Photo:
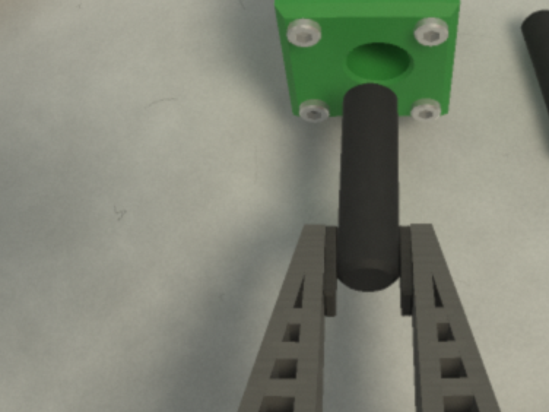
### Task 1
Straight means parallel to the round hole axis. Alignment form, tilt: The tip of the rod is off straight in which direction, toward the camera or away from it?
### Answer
The tip is off straight by 6° away from the camera.
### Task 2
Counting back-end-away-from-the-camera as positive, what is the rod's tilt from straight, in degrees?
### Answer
-6 degrees
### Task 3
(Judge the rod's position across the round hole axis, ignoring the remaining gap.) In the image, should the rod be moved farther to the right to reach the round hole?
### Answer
Yes
